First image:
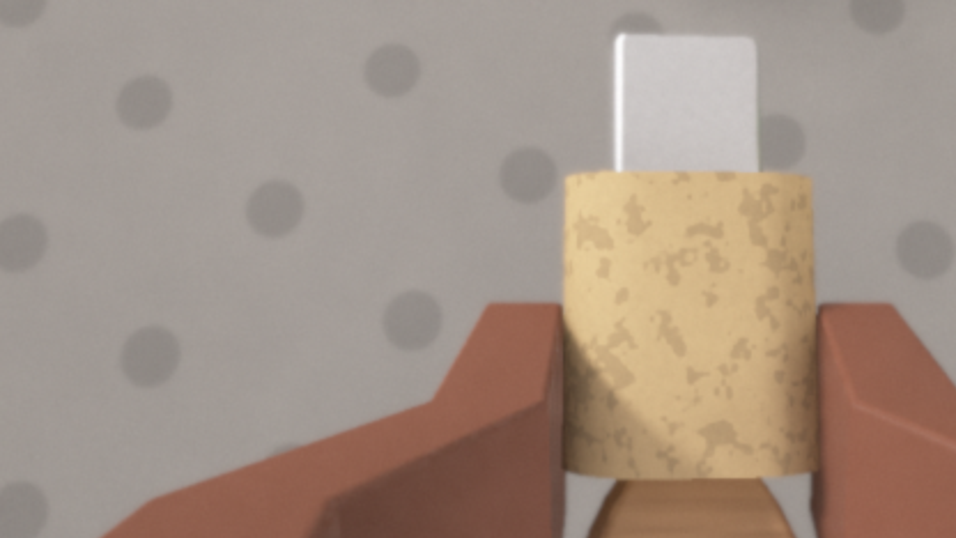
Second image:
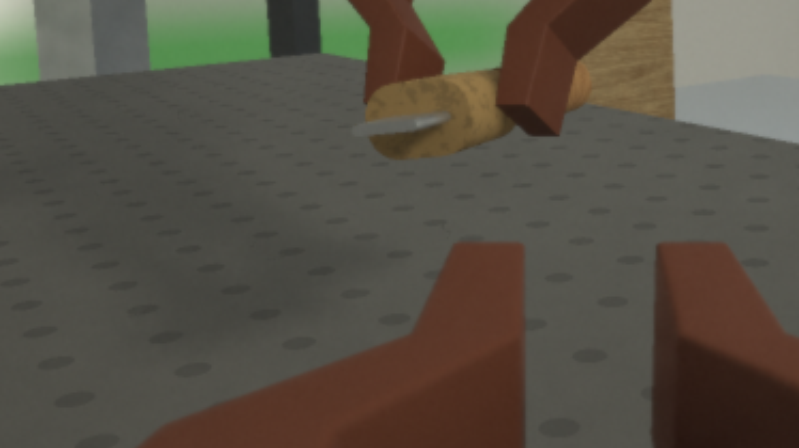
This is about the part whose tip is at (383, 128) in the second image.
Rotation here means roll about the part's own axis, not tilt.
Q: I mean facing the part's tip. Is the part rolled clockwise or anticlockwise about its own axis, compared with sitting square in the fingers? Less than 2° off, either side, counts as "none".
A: anticlockwise
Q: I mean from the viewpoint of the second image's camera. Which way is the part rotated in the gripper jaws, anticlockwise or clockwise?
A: anticlockwise
